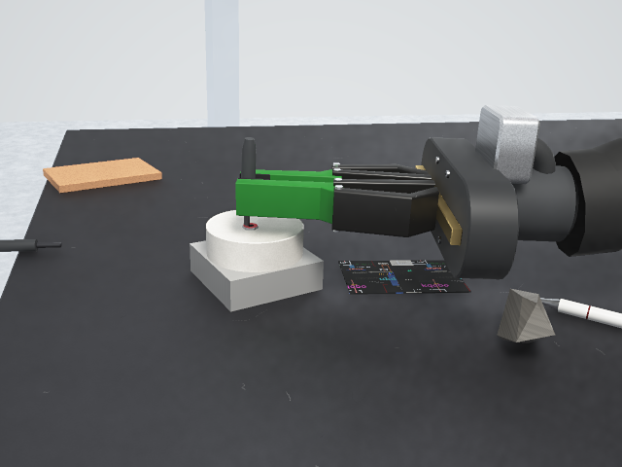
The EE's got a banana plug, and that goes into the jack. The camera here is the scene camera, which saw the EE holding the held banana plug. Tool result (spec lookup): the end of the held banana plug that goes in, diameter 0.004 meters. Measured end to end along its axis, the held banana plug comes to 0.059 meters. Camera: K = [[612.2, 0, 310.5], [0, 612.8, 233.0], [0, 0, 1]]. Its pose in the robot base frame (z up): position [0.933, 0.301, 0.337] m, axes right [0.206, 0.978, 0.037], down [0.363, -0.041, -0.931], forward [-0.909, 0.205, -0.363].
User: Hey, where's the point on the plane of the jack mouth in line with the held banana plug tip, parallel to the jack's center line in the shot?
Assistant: [246, 227]
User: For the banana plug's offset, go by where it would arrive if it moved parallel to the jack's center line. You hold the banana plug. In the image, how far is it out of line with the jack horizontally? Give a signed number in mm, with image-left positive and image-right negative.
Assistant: +2.5 mm
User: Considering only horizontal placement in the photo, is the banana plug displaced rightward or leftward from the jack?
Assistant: It's displaced leftward.
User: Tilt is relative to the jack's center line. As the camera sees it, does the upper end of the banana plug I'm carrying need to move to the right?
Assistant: No
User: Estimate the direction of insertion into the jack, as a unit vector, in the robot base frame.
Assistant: [0.00, 0.00, -1.00]
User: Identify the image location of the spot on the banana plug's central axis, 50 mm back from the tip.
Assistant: [249, 152]
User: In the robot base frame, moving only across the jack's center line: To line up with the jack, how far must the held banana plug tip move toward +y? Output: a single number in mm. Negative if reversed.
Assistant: 3.0
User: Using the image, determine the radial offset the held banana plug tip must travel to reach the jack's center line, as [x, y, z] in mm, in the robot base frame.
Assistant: [-3.8, 3.0, 0.0]
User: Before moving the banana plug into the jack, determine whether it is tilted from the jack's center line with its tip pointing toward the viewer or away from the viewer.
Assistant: away
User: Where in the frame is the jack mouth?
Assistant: [250, 225]
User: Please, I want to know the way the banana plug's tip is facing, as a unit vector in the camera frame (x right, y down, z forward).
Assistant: [-0.08, 0.90, 0.43]
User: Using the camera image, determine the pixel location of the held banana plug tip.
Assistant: [246, 224]
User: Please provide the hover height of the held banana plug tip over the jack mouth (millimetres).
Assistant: 2.0 mm
